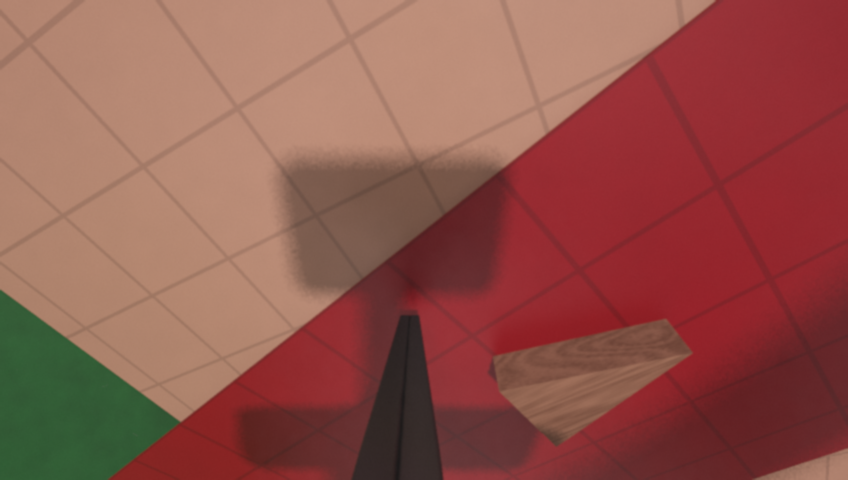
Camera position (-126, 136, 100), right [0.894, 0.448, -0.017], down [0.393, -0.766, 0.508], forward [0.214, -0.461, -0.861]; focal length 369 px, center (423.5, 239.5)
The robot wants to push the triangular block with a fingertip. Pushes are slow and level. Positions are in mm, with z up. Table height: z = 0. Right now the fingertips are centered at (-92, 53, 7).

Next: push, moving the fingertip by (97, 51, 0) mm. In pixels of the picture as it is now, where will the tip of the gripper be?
(738, 323)

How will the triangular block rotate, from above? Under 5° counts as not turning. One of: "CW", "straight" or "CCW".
straight
